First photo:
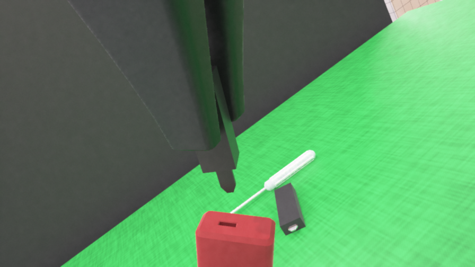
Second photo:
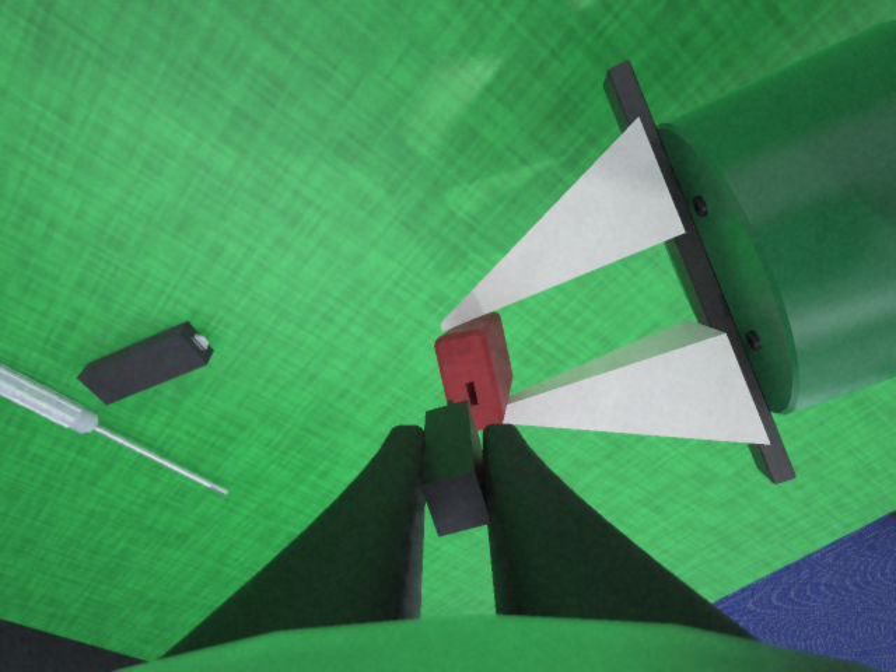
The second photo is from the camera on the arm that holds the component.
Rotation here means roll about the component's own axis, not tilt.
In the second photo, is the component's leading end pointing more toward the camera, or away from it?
away
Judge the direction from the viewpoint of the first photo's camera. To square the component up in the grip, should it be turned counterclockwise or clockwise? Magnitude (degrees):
15.8 deg clockwise
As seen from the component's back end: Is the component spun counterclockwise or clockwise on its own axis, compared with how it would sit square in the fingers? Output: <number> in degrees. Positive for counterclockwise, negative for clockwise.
+15.8
